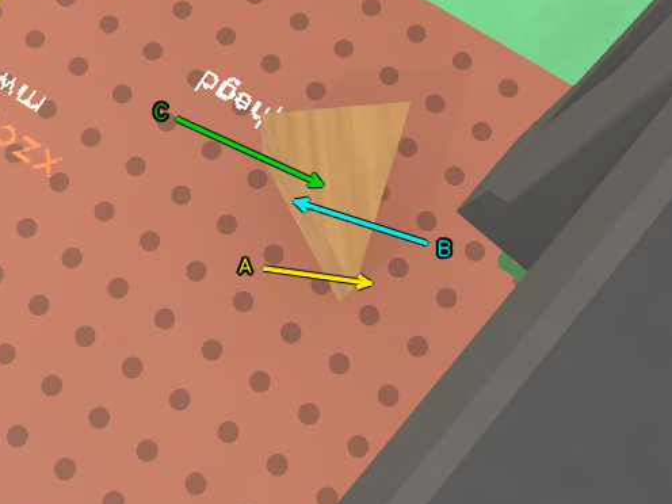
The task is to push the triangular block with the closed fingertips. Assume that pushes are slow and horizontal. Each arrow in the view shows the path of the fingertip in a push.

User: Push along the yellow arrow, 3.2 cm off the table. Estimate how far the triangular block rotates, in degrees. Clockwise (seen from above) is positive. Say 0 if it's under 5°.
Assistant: -31
